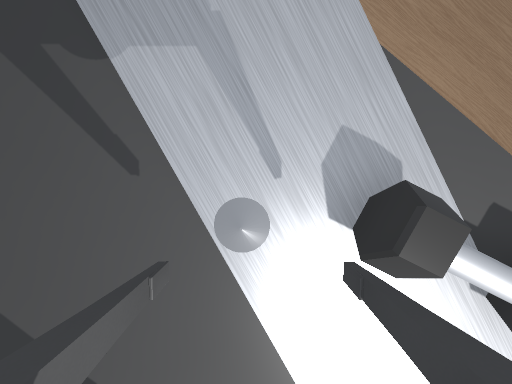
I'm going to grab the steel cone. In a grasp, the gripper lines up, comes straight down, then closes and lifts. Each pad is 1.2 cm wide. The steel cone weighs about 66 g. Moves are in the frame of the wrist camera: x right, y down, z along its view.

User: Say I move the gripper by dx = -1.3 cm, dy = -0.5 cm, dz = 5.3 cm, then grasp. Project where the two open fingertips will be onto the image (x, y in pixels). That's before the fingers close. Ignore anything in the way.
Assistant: (180, 240) and (301, 240)

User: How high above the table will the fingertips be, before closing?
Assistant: 0.8 cm

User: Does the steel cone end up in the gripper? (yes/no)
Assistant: no
